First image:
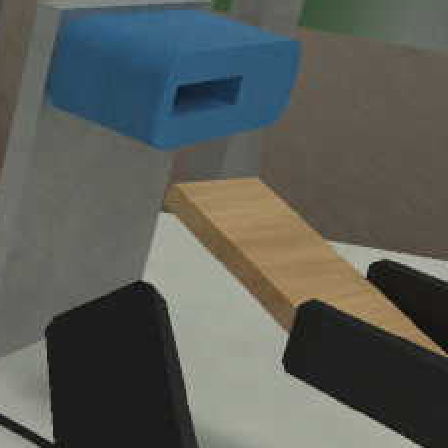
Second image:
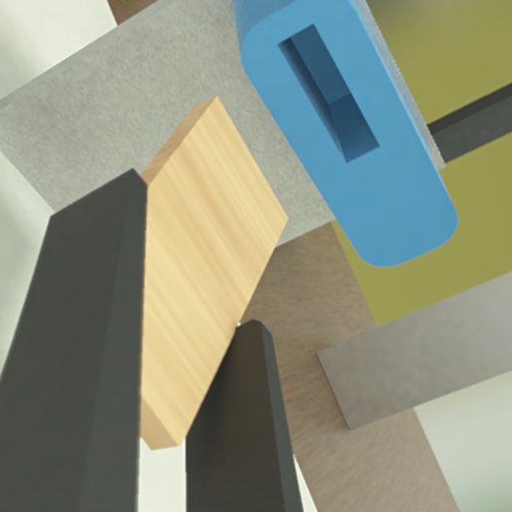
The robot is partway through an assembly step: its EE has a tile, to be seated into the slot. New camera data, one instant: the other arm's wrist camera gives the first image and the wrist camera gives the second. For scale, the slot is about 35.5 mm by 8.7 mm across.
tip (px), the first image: (210, 188)
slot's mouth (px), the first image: (207, 96)
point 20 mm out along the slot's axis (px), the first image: (276, 121)
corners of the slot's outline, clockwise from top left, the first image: (177, 85), (242, 75), (234, 105), (168, 118)
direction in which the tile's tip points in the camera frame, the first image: [-0.49, -0.59, 0.64]
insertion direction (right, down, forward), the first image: [-0.73, -0.33, 0.59]
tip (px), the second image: (242, 163)
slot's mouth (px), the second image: (330, 97)
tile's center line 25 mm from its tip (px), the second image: (206, 221)
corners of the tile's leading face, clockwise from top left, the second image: (194, 106), (217, 95), (288, 217), (265, 225)
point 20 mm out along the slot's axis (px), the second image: (345, 144)
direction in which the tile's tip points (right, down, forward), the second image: [0.36, -0.58, 0.74]
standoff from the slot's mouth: 8 mm
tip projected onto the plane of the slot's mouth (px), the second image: (240, 145)
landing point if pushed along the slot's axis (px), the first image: (185, 178)

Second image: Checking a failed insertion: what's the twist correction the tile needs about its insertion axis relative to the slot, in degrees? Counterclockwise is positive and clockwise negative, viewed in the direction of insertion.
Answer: -2°

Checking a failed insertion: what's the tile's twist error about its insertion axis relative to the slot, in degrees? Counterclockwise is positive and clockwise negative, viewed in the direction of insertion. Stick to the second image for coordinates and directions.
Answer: 2°

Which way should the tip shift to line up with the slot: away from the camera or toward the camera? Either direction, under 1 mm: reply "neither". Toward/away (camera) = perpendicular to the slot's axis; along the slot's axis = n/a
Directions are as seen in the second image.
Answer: toward

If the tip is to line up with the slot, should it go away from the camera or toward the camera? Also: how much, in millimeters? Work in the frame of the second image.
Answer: 7 mm toward

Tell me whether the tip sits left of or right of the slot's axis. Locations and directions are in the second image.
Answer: left

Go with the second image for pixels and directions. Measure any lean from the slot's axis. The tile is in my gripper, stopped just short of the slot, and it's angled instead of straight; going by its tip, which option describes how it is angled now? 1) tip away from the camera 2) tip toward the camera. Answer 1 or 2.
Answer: 1
